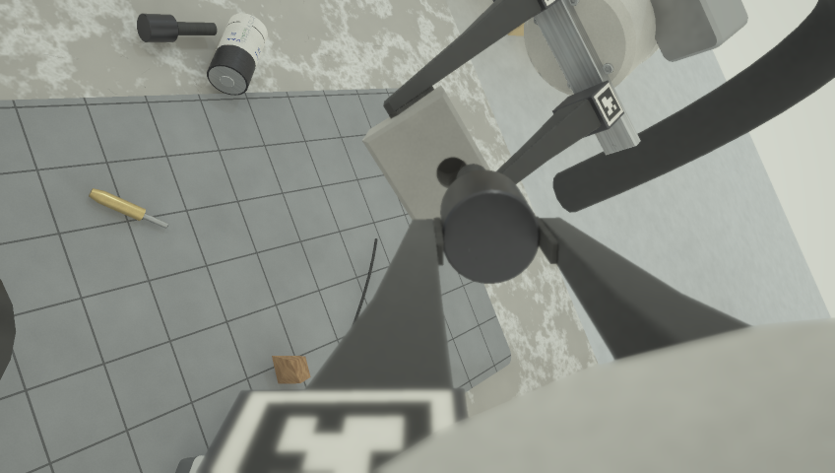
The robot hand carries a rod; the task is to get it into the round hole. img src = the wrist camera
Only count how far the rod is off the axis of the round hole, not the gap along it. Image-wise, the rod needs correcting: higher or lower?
Lower

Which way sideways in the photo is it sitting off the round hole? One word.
right
